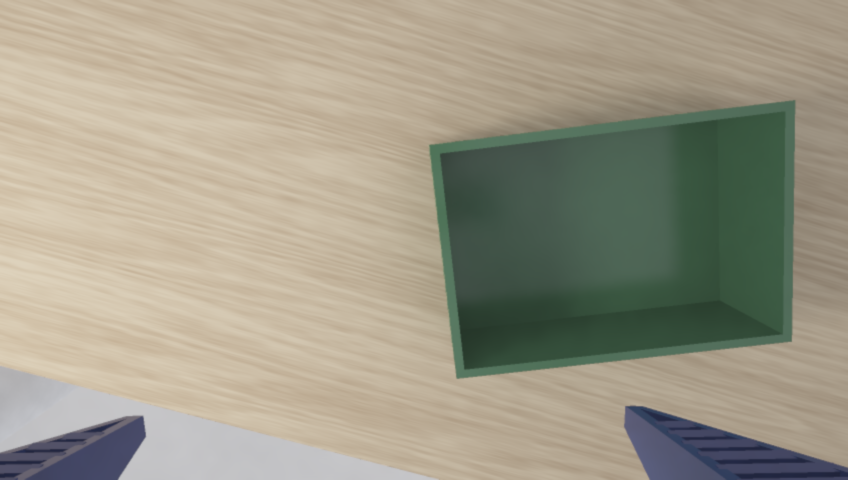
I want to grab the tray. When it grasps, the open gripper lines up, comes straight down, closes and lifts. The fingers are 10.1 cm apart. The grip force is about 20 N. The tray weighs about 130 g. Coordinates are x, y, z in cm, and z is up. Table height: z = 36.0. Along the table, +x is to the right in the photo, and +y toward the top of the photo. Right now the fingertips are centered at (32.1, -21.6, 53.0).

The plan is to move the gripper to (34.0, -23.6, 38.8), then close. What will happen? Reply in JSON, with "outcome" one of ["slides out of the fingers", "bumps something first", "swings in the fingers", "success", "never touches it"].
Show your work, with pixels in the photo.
Open fingertips: (344, 306) and (550, 301)
Their height above the table: 2.8 cm
Way in: clear.
The fingers overlap it by 2.5 cm from their tips.
Width at the pads: 0.5 cm
Once gripped, the pads press on it head-on.
Weight: about 130 g
Center of mass: (592, 233), 7.7 cm horizontally from the middle of where it's gripped
The pads can hold that.
Answer: {"outcome": "success"}

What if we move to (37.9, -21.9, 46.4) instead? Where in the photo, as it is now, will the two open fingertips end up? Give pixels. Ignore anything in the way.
(423, 330) and (723, 324)
